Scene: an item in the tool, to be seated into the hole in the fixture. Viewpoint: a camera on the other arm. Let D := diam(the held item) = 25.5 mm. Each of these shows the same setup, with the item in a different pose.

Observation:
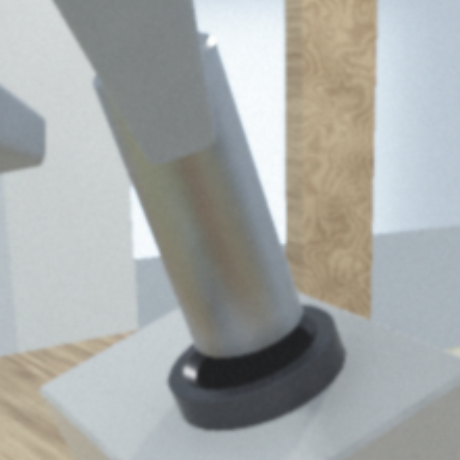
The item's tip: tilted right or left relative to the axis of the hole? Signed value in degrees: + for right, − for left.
-2.2

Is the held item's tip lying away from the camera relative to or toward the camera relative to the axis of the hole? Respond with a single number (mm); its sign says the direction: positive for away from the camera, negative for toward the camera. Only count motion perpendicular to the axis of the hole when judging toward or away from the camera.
2.3

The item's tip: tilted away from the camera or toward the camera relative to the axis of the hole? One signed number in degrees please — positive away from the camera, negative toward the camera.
3.3
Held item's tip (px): (247, 324)
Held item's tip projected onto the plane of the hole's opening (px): (255, 342)
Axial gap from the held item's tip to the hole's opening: 4.8 mm

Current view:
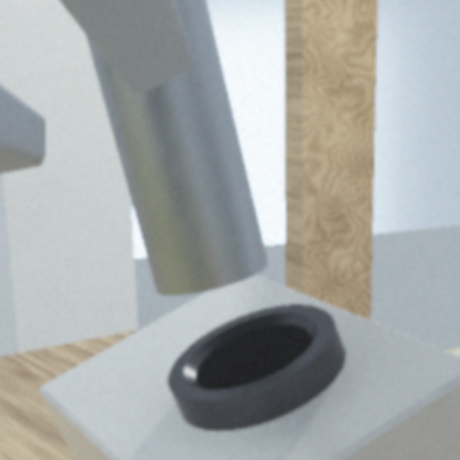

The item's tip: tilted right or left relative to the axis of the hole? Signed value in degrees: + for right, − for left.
-7.9

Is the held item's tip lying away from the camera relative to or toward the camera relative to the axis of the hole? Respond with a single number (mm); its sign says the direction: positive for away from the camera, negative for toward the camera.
4.3

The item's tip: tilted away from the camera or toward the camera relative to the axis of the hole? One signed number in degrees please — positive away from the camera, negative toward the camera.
-7.8
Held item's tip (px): (212, 276)
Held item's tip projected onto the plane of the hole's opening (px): (240, 344)
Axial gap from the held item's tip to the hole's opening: 18.0 mm

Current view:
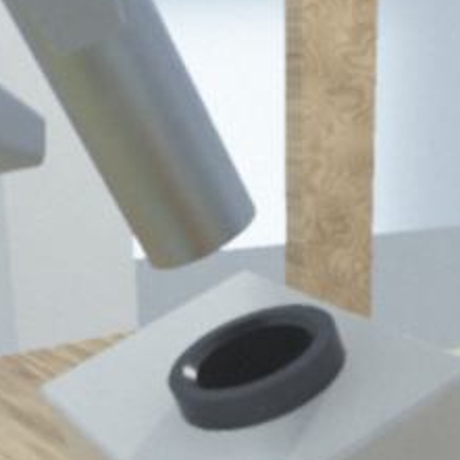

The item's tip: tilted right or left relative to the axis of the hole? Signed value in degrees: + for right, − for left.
5.4

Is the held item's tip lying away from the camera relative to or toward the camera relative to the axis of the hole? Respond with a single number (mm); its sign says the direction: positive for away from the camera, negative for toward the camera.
-0.1
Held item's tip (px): (202, 236)
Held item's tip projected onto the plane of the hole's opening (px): (249, 350)
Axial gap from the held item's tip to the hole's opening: 28.8 mm

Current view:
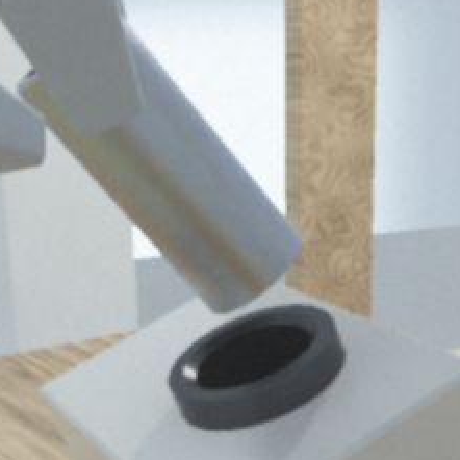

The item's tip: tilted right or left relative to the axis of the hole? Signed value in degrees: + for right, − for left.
17.9

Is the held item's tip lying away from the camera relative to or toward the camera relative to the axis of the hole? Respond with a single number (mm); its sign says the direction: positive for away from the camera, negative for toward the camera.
2.6
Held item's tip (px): (255, 273)
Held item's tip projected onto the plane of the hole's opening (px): (278, 332)
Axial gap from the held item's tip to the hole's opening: 15.4 mm

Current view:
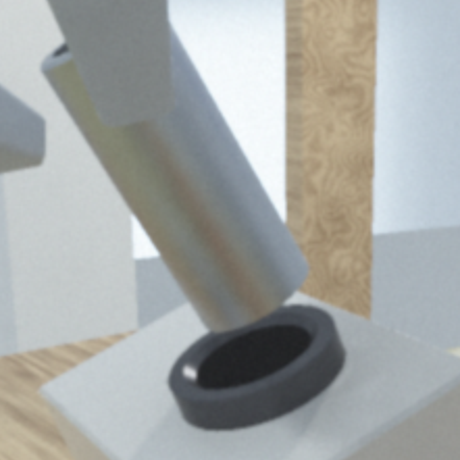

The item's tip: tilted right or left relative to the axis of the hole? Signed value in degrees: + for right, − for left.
8.8

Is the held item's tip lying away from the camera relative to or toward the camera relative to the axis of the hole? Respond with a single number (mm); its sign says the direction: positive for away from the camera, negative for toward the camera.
-6.9

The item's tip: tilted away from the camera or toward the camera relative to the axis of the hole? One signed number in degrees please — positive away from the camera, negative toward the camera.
0.0
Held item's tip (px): (255, 293)
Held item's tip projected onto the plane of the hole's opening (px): (278, 352)
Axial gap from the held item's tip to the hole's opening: 14.8 mm

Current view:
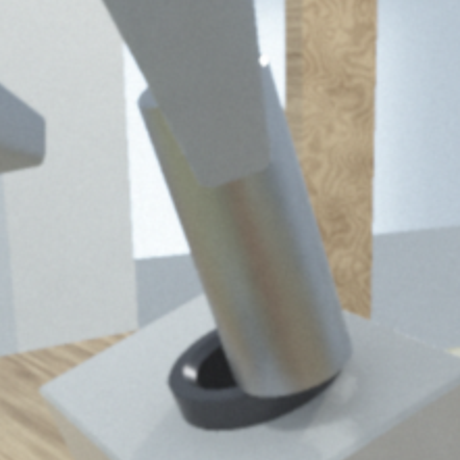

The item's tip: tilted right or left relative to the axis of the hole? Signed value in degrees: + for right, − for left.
-2.9

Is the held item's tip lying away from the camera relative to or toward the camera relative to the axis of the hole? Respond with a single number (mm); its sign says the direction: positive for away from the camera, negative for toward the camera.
-15.8

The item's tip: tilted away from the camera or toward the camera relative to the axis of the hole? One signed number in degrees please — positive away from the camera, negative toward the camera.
0.6
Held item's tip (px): (293, 362)
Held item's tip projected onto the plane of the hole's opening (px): (294, 365)
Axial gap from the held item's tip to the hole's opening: 0.8 mm

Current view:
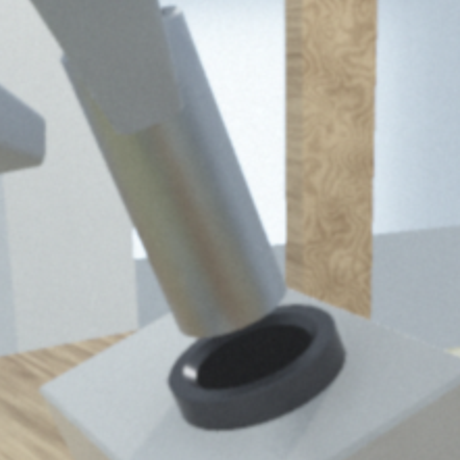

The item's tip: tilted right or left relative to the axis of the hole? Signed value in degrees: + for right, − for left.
0.0

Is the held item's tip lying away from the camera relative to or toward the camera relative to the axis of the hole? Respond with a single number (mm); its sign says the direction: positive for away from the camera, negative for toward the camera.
0.0

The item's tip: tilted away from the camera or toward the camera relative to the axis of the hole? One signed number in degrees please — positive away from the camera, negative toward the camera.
0.0
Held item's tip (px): (231, 306)
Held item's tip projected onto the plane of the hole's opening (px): (249, 349)
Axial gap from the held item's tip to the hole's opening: 11.3 mm

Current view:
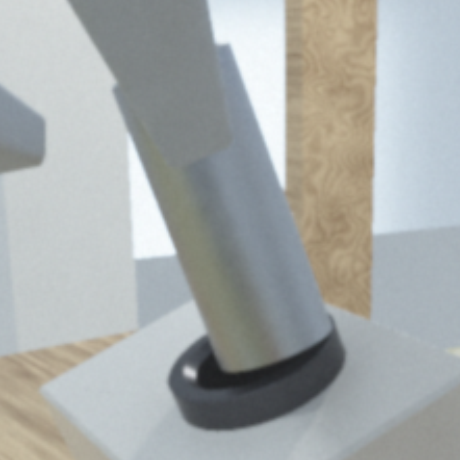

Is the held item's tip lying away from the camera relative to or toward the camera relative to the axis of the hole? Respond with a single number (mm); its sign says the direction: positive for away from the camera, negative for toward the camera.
-9.4

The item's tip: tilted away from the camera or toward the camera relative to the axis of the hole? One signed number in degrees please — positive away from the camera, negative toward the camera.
-12.2
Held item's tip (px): (275, 346)
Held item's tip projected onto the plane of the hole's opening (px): (280, 357)
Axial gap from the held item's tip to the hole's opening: 2.8 mm
